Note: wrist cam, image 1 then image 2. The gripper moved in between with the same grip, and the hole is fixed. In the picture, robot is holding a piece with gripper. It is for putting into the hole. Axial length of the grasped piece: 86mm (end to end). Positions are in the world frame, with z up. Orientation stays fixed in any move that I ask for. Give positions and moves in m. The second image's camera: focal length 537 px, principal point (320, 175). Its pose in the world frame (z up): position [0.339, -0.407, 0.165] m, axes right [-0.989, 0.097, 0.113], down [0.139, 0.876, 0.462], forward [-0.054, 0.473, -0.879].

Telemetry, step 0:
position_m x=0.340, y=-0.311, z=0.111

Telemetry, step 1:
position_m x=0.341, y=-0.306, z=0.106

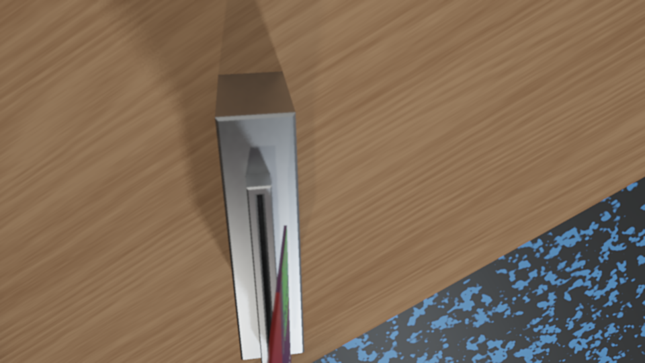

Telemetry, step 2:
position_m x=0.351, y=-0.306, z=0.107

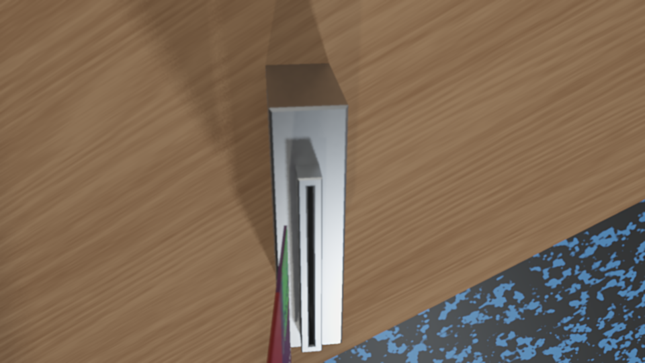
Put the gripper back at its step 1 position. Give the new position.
x=0.341, y=-0.306, z=0.106
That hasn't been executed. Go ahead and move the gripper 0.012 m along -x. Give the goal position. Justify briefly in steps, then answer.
Now at x=0.351, y=-0.306, z=0.107
Move by x=-0.012, y=0.000, z=0.000
x: 0.351 - 0.012 = 0.339
y: -0.306 + 0.000 = -0.306
z: 0.107 + 0.000 = 0.107
=> x=0.339, y=-0.306, z=0.107
